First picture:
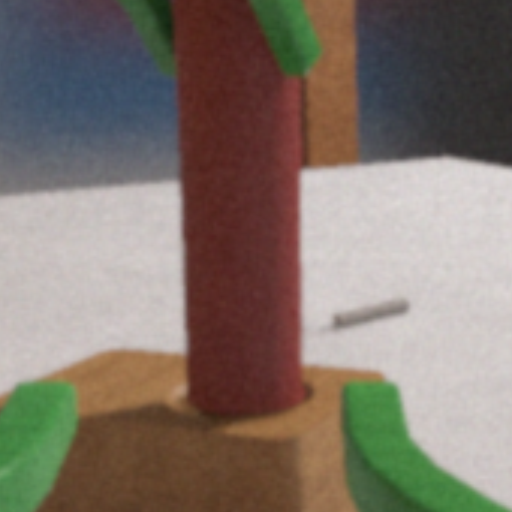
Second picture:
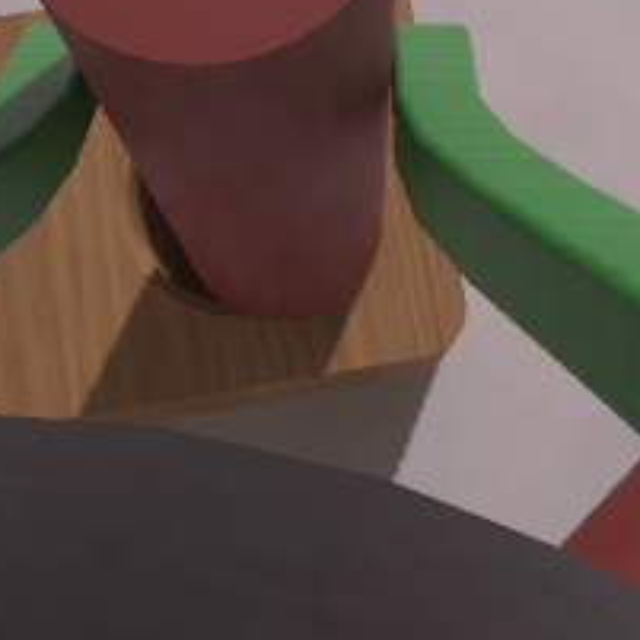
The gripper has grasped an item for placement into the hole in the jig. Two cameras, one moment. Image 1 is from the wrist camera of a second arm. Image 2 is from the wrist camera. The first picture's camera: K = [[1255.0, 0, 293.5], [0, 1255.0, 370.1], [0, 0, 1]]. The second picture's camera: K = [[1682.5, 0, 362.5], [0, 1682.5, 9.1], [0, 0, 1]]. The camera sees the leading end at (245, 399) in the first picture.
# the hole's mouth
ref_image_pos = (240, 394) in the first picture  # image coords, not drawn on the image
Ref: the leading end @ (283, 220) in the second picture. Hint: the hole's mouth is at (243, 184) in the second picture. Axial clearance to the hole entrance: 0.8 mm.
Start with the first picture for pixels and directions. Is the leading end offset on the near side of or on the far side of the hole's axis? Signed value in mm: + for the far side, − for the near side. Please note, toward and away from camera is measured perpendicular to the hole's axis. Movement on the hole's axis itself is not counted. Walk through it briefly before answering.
Leading end at (245, 399), hole at (240, 394)
Gap along the axis ≈ 0.8 mm
Pushed straight in, it lands at (245, 402)
Its miss has a component of 9.0 px to the near side
Scale that way ≈ 1.24 px/mm
Offset = 9.0 / 1.24 = 7.3 mm
So: -7.3
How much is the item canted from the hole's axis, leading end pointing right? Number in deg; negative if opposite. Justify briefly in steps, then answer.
Leading end at (245, 399)
50 mm back along its center line: (240, 176)
If it were straight, that would be at (233, 177)
The difference has a component of 7.2 px right
At about 4.62 px/mm, that's 7.2 / 4.62 = 1.6 mm
Its rear end leans asin(1.6 / 50) = 2° that way, so its leading end points left
So: -2
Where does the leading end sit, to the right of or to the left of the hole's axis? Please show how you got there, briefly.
Leading end at (245, 399), hole at (240, 394)
Gap along the axis ≈ 0.8 mm
Pushed straight in, it lands at (245, 402)
Its miss has a component of 5.0 px right
Scale that way ≈ 4.37 px/mm
Offset = 5.0 / 4.37 = 1.1 mm
So: right
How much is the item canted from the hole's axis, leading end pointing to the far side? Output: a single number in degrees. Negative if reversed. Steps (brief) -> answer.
If it were straight, the item would be seen about 73° from end-on
It's seen about 76° from end-on
Its rear end leans 76 - 73 = 3° to the far side, so its leading end points to the near side
So: -3
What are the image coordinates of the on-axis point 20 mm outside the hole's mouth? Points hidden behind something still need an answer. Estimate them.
(235, 310)
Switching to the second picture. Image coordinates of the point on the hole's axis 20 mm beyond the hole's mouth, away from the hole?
(232, 158)
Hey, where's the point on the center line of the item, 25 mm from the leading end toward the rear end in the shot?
(274, 180)
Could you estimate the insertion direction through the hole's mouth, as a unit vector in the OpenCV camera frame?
[0.00, 0.26, 0.97]
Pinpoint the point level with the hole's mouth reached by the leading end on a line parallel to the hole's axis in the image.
(283, 221)
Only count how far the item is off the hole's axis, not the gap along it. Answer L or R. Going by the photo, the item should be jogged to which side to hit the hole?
L
